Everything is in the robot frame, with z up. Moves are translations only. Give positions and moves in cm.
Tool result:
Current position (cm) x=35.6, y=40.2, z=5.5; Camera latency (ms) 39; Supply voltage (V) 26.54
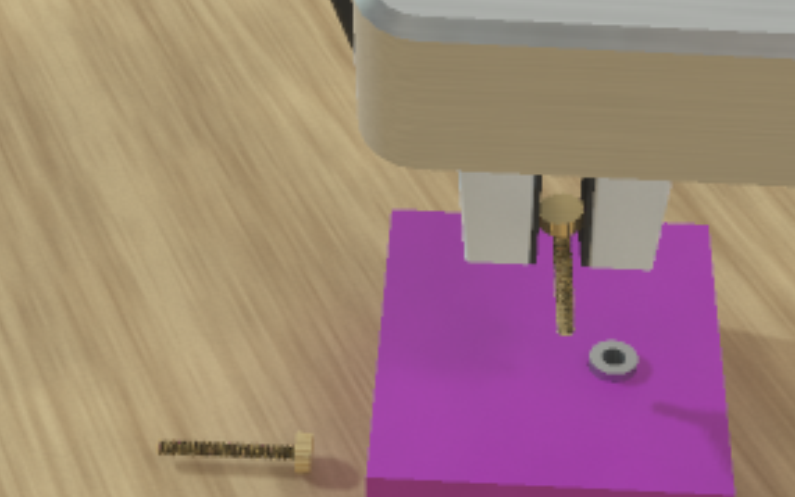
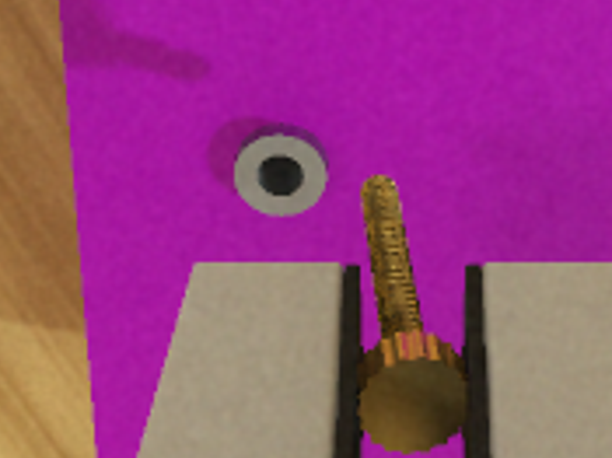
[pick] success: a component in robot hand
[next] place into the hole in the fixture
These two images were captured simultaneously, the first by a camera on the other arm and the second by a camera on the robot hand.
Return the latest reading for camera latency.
39 ms
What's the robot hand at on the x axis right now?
35.6
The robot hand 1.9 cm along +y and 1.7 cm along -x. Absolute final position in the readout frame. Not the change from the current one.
x=33.9, y=42.1, z=5.5
